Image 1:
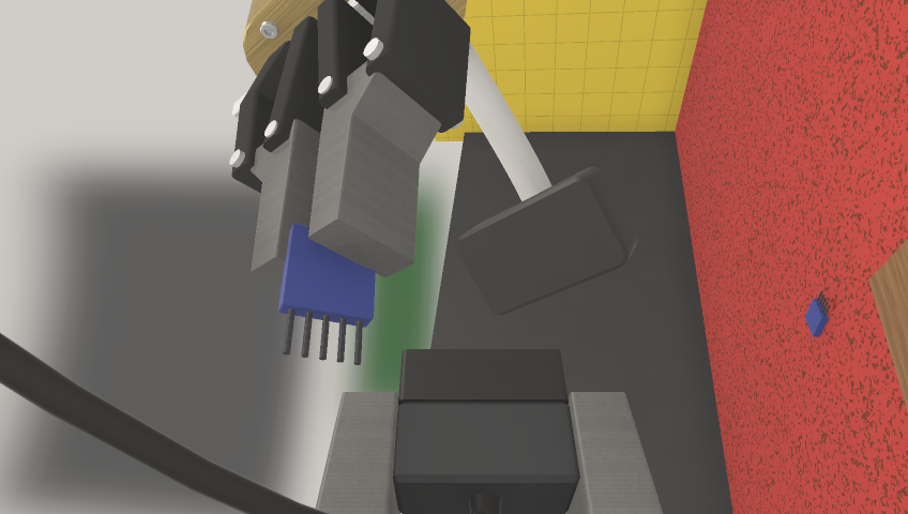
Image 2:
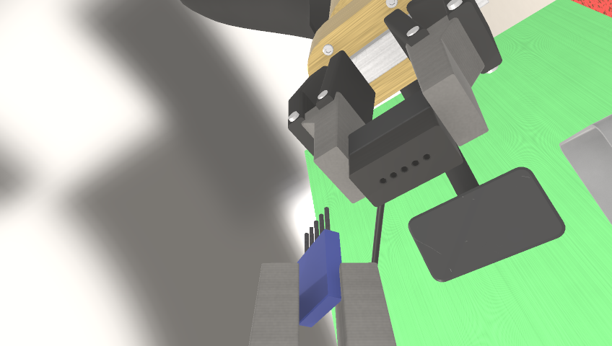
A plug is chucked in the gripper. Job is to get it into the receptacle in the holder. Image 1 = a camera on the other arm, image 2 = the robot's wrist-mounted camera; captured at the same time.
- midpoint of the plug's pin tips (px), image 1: (322, 358)
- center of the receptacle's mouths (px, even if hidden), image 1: (480, 371)
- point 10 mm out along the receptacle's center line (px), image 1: (478, 329)
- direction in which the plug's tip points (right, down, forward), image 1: [0.04, 0.84, -0.54]
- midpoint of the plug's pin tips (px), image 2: (316, 221)
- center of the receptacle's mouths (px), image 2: (404, 169)
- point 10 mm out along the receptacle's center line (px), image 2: (409, 191)
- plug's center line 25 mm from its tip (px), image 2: (319, 298)
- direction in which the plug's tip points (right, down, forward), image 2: [-0.01, -0.72, 0.70]
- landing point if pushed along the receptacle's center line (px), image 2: (316, 213)
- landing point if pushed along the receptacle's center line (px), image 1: (319, 375)
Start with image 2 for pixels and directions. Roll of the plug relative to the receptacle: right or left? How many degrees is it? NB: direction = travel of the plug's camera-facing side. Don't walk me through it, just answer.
left, 26 deg
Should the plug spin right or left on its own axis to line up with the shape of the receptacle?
right
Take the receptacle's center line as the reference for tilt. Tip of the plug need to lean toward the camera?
No
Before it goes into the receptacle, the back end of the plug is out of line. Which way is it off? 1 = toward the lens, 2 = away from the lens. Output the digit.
2
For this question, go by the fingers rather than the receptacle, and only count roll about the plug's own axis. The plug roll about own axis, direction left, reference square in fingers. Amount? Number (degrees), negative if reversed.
-24
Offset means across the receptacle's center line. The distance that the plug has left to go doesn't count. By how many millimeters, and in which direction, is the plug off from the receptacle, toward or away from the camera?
15 mm away from the camera
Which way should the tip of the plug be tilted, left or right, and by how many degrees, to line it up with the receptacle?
Right, 4 degrees
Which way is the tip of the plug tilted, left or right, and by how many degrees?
Left, 4 degrees
